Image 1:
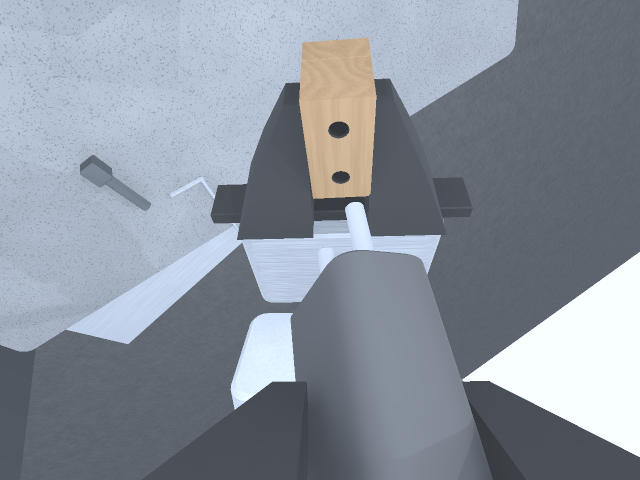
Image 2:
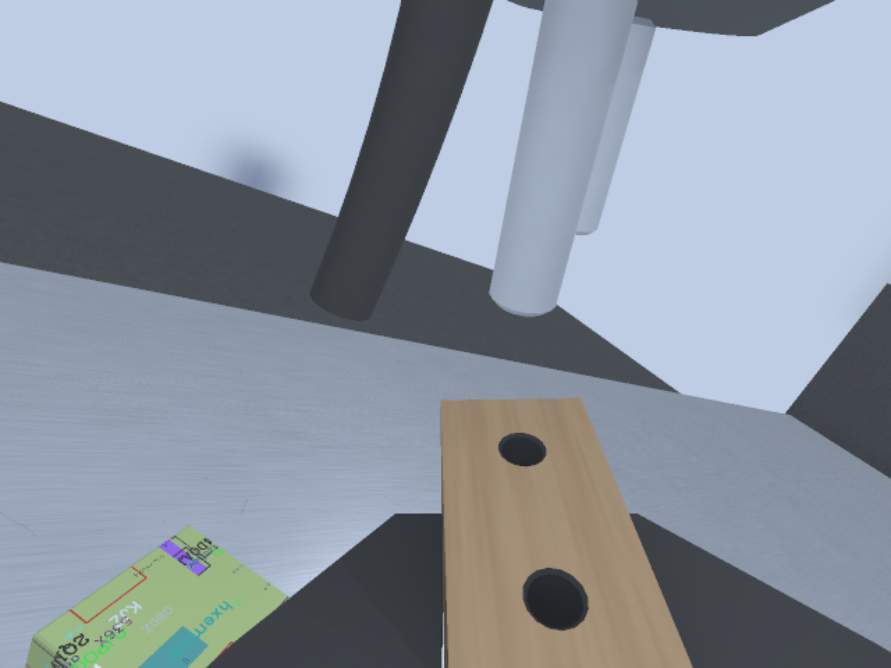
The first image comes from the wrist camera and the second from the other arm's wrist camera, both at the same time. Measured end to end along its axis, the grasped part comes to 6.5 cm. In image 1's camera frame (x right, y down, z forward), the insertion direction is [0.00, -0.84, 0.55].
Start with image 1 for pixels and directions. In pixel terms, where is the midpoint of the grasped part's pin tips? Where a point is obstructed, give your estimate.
(338, 230)

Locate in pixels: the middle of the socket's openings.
(339, 155)

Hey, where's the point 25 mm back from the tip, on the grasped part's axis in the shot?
(356, 324)

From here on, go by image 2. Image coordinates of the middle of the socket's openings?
(536, 511)

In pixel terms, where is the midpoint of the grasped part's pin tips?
(552, 259)

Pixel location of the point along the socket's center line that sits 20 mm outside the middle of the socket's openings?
(557, 354)

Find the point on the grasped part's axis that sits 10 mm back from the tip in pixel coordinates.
(585, 128)

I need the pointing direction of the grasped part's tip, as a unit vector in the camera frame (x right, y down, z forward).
[-0.13, 0.85, 0.51]

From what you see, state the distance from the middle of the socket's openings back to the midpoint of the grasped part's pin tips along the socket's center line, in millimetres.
28 mm

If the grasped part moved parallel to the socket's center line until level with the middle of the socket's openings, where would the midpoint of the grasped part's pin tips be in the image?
(523, 500)

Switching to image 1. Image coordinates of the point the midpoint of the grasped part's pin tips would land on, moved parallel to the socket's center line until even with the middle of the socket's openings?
(336, 151)

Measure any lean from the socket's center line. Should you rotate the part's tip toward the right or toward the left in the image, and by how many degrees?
Toward the right, 7°

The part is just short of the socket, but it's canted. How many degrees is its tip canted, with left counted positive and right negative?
+7°

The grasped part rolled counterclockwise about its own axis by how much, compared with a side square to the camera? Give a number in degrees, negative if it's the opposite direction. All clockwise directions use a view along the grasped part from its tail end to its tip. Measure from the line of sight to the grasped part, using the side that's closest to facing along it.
-28

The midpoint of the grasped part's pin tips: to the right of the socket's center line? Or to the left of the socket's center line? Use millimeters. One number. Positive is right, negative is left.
-1

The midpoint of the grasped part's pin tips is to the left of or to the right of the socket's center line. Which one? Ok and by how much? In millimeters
Left, 1 mm

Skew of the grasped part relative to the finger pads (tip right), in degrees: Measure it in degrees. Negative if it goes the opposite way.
-7

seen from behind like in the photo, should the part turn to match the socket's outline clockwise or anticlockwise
anticlockwise

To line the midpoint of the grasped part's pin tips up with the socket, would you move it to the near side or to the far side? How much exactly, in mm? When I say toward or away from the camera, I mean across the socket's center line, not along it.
Far side, 2 mm

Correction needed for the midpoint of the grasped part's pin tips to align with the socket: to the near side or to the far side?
Far side

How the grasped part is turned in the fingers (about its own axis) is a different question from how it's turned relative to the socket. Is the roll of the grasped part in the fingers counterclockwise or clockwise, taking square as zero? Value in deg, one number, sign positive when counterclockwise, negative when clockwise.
-21
